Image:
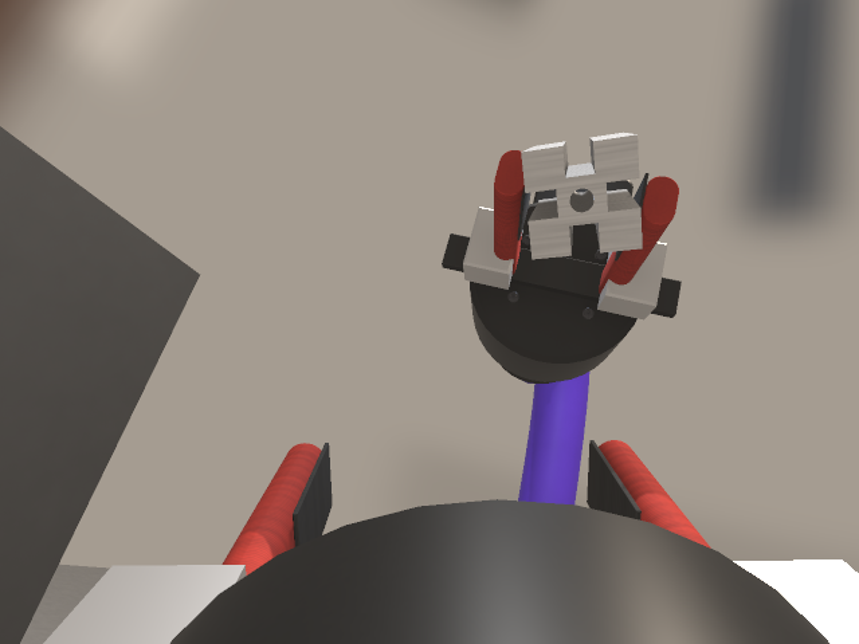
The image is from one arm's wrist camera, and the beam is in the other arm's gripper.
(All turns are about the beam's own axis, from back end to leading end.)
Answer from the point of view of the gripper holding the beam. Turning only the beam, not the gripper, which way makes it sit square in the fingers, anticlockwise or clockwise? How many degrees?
18 deg anticlockwise
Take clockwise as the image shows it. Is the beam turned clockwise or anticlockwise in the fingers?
anticlockwise
